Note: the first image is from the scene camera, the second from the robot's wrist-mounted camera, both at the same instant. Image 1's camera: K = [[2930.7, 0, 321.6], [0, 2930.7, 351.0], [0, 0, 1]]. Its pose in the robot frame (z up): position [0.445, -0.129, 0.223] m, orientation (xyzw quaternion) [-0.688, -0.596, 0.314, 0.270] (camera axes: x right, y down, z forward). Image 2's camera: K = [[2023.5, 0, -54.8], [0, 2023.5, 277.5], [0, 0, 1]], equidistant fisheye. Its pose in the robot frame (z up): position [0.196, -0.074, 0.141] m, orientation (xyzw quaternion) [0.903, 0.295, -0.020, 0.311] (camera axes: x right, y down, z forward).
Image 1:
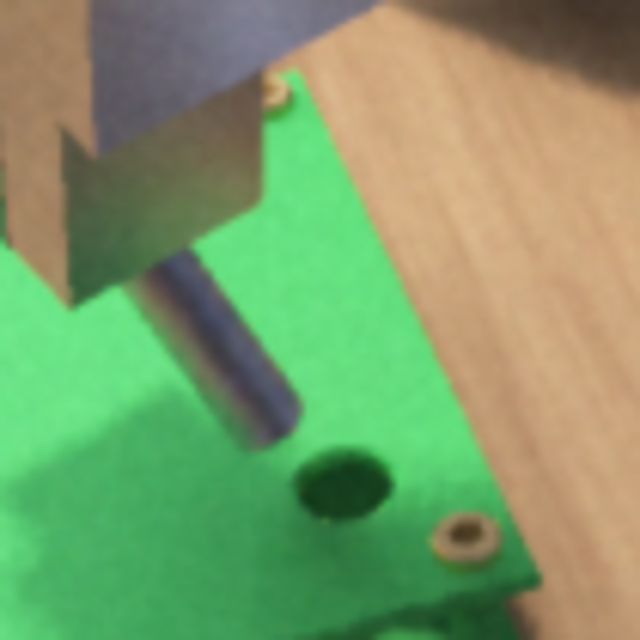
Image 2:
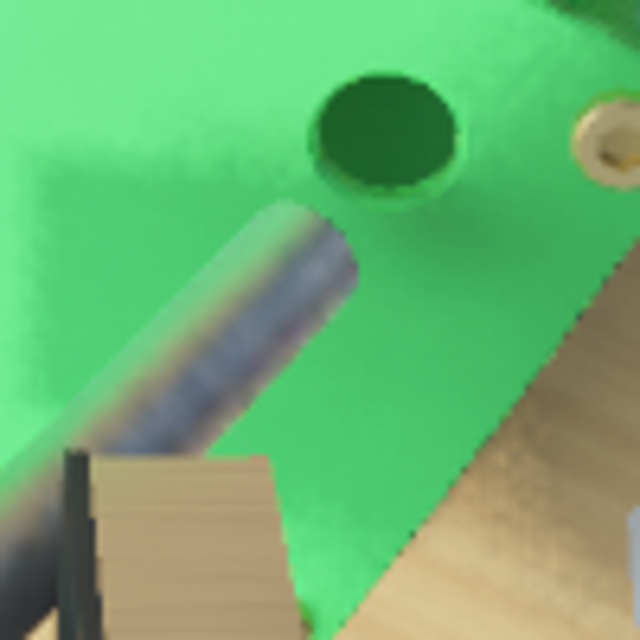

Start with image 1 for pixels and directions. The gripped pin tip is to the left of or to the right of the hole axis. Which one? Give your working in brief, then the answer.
Tip at (276,431), hole at (345,482)
Gap along the axis ≈ 7.1 mm
Pushed straight in, it lands at (285,483)
Its miss has a component of 59.9 px to the left
Scale that way ≈ 10.08 px/mm
Offset = 59.9 / 10.08 = 5.9 mm
Answer: Left

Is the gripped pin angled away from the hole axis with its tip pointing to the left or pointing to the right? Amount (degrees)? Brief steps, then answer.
Tip at (276,431)
20 mm back along its center line: (160,273)
If it were straight, that would be at (250,275)
The difference has a component of 90.2 px to the left
At about 10.6 px/mm, that's 90.2 / 10.6 = 8.5 mm
Its tail end leans asin(8.5 / 20) = 25° that way, so its tip points to the right
Answer: 25 deg right

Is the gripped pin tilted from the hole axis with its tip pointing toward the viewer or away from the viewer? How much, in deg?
19 deg toward
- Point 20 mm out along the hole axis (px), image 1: (323,330)
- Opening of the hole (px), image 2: (387,141)
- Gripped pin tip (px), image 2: (314,246)
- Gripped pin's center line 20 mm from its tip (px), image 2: (129,436)
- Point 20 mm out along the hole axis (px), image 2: (374,309)
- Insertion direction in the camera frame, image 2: [0.22, -0.55, 0.81]
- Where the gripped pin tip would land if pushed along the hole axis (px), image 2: (321,190)

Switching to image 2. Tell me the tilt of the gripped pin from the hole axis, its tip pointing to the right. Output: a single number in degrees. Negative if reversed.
29

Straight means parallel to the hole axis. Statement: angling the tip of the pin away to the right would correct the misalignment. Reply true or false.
false
